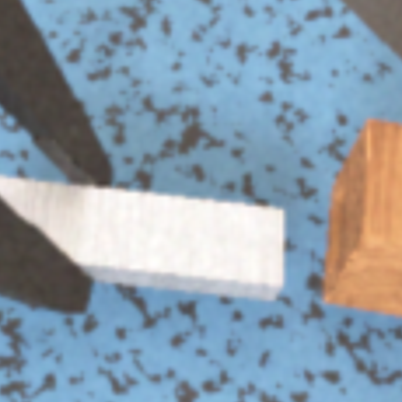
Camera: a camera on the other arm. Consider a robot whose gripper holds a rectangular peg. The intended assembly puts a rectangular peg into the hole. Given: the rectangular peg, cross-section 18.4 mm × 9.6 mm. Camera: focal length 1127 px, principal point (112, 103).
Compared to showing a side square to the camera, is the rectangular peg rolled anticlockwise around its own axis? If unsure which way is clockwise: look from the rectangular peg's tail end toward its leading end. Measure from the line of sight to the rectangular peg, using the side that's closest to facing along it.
Yes

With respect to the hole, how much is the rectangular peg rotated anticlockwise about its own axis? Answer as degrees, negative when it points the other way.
0

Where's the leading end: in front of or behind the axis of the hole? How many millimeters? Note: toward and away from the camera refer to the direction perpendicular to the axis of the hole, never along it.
Unclear from this view: somewhere between 10.0 mm in front and 9.0 mm behind. A closer look or another angle would help.

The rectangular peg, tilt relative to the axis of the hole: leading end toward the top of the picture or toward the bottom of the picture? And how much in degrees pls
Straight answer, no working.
Up, 4 deg

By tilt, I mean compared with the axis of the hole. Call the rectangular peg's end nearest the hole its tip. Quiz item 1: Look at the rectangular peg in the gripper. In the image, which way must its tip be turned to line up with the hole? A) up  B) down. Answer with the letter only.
B

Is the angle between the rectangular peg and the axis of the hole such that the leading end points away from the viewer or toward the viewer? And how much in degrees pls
Away, 5 deg
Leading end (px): (278, 255)
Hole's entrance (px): (336, 227)
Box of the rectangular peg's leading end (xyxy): [273, 209, 283, 300]
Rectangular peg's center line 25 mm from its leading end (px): (169, 242)
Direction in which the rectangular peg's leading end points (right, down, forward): [0.99, 0.12, 0.06]
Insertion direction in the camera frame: [0.98, 0.17, -0.04]
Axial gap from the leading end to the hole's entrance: 12.5 mm
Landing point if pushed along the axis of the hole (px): (332, 265)
